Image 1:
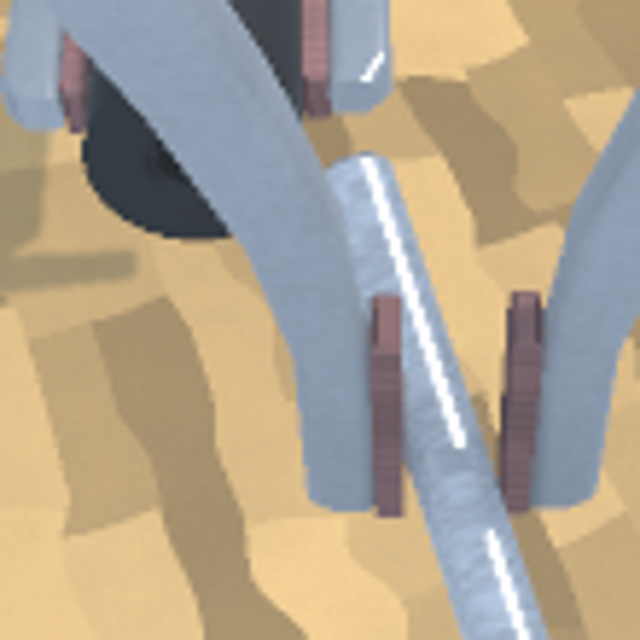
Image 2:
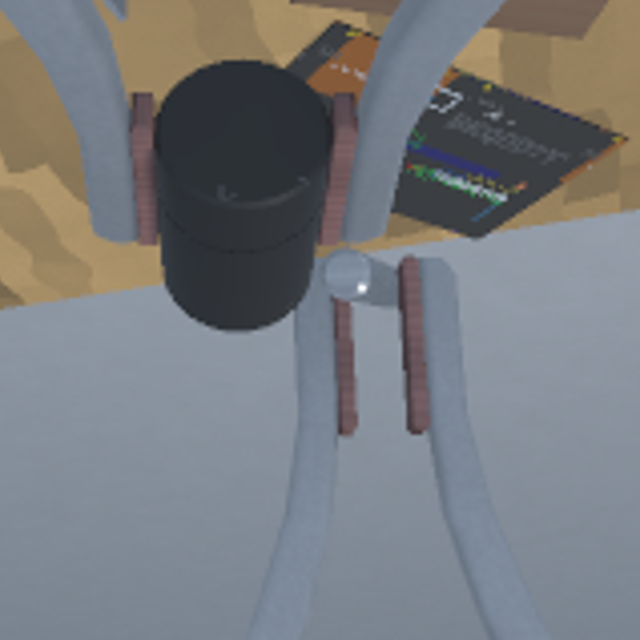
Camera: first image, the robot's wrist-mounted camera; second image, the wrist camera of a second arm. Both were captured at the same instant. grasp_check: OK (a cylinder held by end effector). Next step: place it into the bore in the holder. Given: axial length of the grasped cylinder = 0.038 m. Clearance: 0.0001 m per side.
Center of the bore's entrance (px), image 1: x=192, y=160
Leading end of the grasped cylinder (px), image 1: x=351, y=167
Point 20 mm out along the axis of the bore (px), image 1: x=183, y=380
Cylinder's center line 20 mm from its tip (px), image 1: x=441, y=442
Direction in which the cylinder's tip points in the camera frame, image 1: [-0.29, -0.93, 0.21]
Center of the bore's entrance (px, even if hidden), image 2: x=237, y=263
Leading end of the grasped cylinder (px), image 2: x=344, y=273
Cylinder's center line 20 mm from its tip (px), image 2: x=371, y=281
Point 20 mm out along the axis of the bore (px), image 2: x=233, y=347
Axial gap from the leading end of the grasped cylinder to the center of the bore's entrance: 1.7 mm
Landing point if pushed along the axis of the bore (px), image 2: x=346, y=265
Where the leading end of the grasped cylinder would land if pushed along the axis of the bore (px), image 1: x=351, y=149

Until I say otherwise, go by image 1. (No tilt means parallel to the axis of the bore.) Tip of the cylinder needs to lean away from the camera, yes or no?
Yes

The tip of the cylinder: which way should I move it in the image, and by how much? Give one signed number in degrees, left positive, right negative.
-17°

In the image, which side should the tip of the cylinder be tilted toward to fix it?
Right

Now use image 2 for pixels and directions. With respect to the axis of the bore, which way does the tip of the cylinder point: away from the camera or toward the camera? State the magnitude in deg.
26° toward

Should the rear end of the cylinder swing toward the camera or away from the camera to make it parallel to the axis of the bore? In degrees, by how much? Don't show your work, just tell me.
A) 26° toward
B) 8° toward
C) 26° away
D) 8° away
A
